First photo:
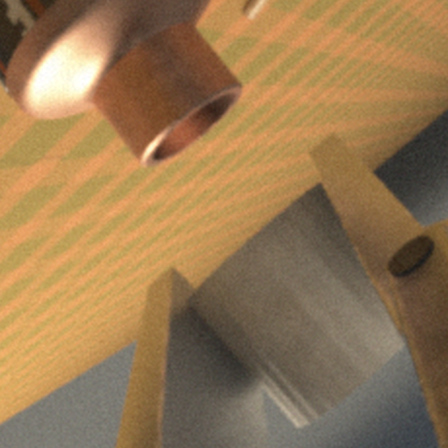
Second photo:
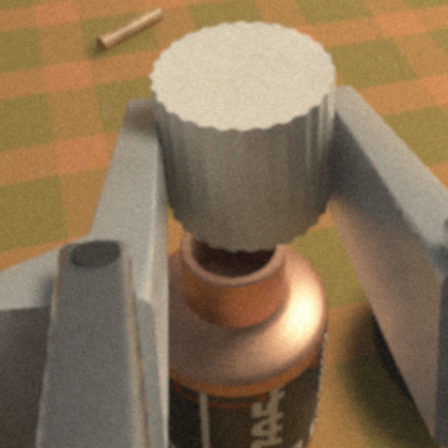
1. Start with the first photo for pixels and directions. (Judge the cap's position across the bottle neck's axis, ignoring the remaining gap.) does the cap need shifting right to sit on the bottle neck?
yes

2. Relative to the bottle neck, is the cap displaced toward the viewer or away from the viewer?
Toward the viewer

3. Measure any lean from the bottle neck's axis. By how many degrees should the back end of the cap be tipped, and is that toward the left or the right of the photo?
2.4°, toward the left.

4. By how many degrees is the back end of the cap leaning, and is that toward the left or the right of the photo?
2.4°, toward the right.
